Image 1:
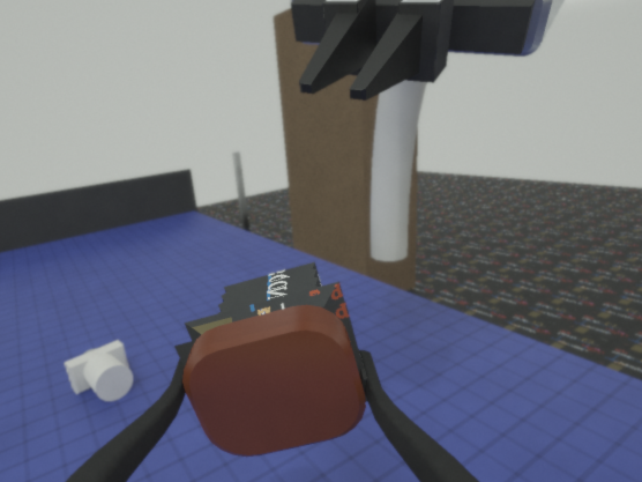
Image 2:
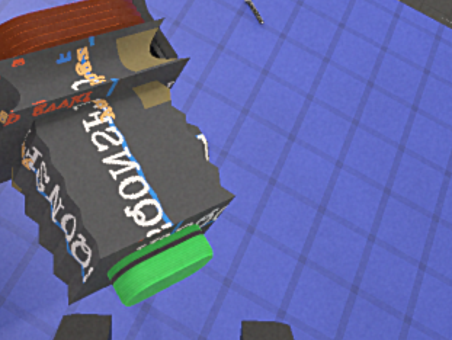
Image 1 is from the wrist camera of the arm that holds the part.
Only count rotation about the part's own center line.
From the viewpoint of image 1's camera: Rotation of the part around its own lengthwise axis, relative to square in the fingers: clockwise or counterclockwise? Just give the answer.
counterclockwise

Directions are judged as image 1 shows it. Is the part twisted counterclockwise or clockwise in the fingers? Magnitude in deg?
18° counterclockwise

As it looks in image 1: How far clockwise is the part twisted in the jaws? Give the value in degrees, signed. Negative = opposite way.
-18
